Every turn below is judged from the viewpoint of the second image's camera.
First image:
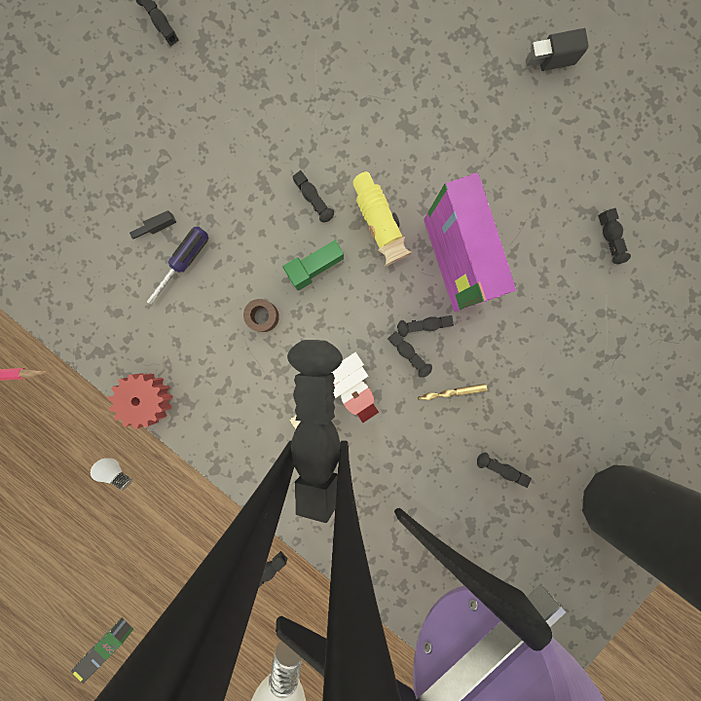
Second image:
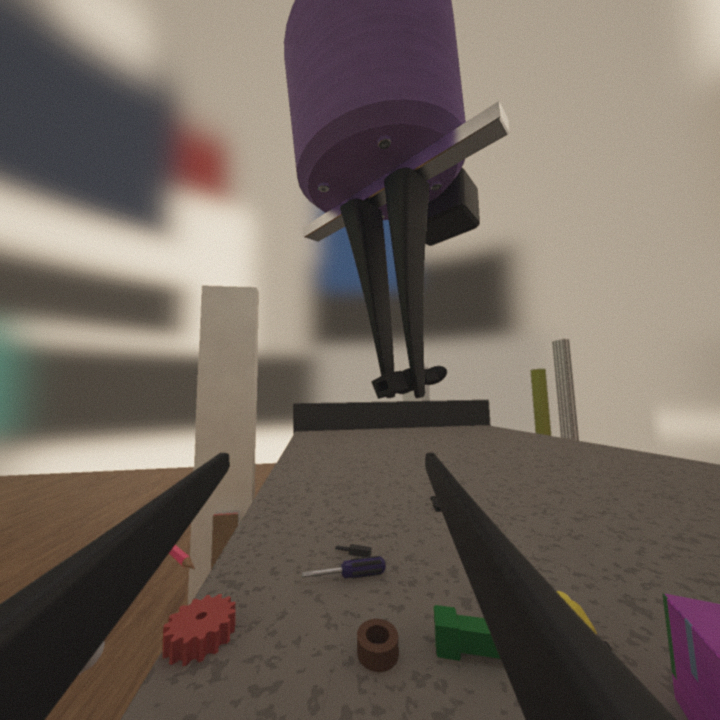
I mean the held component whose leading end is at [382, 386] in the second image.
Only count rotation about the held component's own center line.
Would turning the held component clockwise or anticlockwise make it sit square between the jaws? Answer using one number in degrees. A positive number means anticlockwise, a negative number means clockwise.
-20

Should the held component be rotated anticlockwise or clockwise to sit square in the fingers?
Clockwise
